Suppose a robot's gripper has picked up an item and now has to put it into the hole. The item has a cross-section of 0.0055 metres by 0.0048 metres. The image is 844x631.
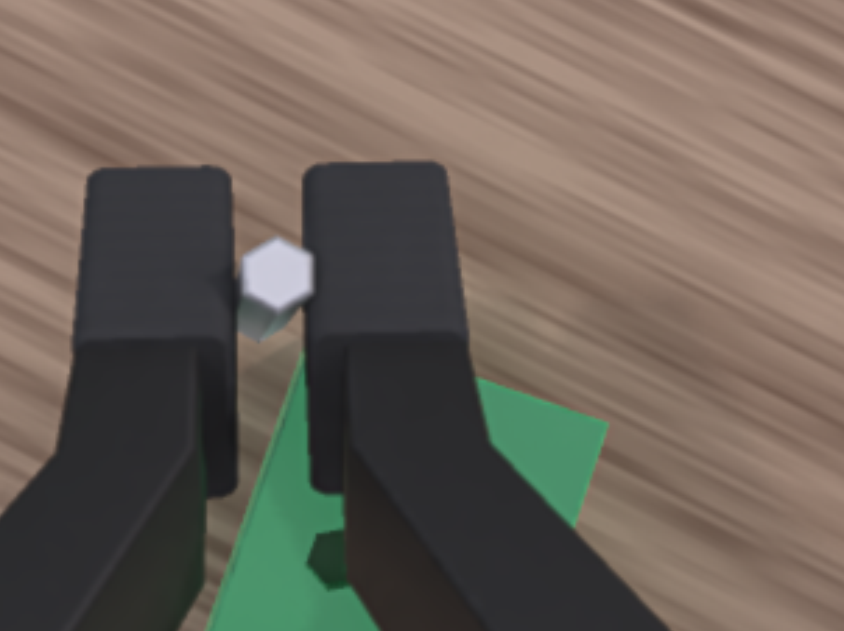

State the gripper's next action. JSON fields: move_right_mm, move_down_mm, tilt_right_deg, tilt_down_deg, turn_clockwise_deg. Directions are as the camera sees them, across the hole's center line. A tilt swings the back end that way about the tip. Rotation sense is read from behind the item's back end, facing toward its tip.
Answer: {"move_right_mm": 7.4, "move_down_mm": 22.6, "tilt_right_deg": -2, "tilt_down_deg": 2, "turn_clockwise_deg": 20}
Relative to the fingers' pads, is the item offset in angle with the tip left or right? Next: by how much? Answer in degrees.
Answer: 2.5° left
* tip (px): (257,313)
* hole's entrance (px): (338,559)
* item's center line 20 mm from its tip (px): (266,295)
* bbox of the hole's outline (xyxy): [306, 528, 370, 590]
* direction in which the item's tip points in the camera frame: [-0.05, 0.09, 0.99]
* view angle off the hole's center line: 5.9°
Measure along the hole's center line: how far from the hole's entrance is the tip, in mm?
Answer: Hard to tell from nearly end-on: roughly 0 to 6 mm. A look from the side would help.
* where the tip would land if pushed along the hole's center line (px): (257,314)
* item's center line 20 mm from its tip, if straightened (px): (257,302)
